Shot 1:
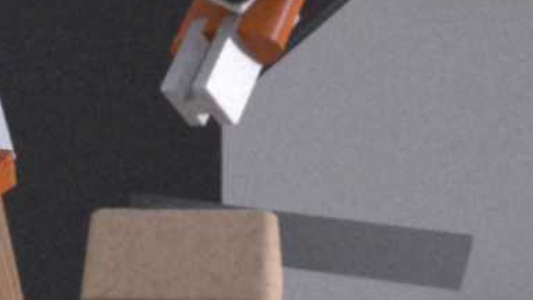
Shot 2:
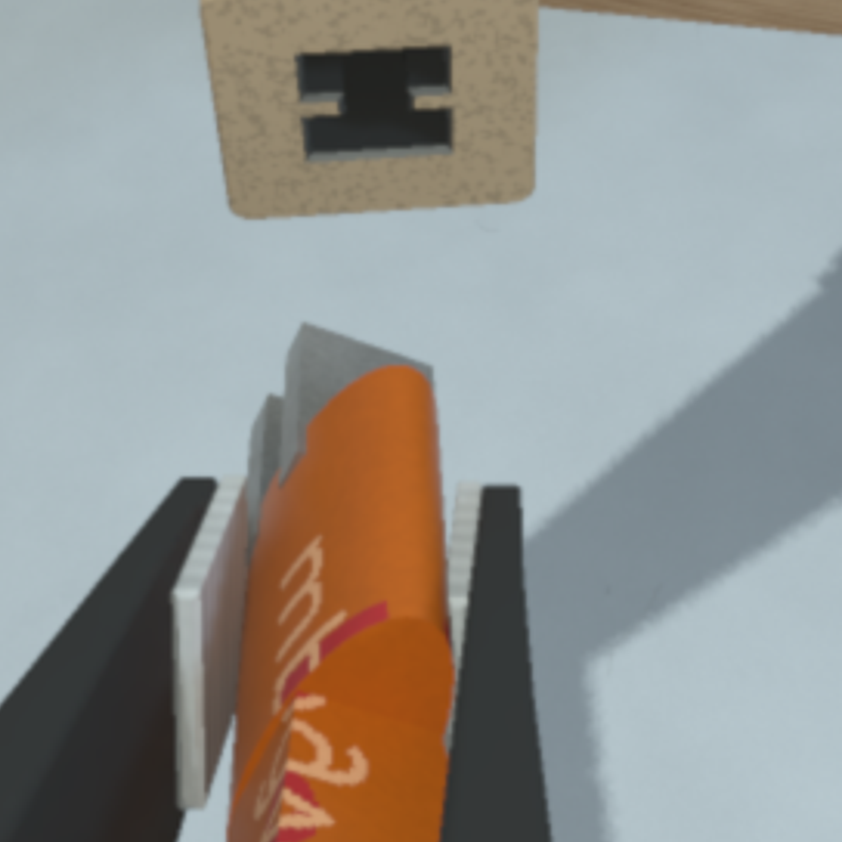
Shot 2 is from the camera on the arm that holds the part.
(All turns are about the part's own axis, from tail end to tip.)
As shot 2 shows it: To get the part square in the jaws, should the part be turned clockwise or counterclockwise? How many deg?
Counterclockwise, 24°

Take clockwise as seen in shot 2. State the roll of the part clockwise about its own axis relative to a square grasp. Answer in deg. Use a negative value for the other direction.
24

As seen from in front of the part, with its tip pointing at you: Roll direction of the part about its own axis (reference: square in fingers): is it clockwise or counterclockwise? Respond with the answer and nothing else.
Counterclockwise
